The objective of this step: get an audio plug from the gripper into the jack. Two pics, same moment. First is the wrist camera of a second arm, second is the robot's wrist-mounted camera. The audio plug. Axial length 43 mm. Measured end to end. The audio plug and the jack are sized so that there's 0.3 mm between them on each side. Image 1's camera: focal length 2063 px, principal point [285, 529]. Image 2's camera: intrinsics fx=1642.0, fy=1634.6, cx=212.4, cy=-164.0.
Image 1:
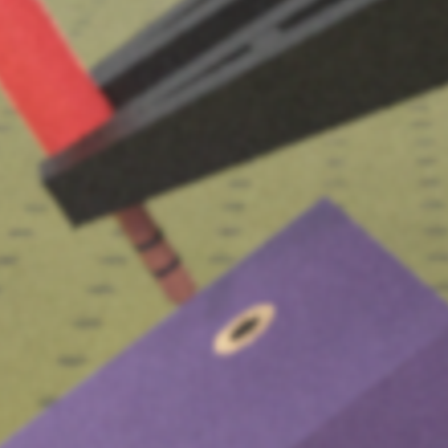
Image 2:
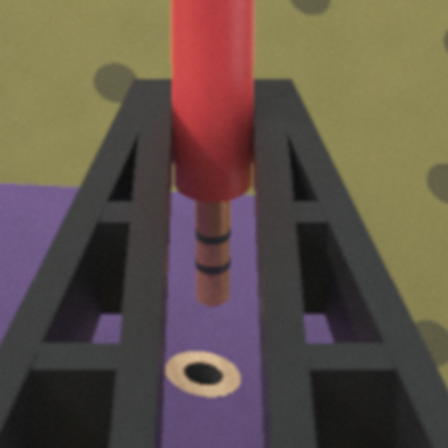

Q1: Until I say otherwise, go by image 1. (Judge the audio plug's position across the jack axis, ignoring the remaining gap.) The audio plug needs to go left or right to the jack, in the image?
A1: Right
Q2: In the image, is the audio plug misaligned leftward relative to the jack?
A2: Yes
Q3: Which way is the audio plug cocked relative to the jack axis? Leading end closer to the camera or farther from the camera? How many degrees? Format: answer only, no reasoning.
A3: 10 deg farther
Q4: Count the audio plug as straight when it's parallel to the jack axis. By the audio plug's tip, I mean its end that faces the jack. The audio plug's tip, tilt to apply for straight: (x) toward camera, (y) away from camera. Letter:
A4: x
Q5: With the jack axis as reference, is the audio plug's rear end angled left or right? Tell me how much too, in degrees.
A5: 4 deg right
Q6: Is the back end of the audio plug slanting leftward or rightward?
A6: It slants rightward.
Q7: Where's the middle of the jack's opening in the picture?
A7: [244, 328]
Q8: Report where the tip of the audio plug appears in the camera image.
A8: [185, 296]
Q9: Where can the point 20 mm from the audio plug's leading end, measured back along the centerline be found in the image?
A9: [88, 147]
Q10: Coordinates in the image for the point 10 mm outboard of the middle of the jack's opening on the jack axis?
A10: [189, 256]
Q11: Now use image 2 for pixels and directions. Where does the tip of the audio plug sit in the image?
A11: [212, 299]
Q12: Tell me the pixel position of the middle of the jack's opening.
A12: [203, 373]
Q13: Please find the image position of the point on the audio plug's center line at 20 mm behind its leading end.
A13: [212, 127]
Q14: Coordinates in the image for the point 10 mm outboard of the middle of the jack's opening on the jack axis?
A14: [218, 285]
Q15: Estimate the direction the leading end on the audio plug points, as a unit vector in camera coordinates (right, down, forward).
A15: [0.00, 0.93, 0.36]
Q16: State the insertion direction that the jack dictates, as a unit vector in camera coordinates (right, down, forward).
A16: [-0.15, 0.95, 0.26]
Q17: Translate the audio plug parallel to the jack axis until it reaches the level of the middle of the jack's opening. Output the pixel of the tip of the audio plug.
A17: [202, 357]
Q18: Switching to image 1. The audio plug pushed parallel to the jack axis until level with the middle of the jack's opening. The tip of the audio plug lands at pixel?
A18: [222, 344]
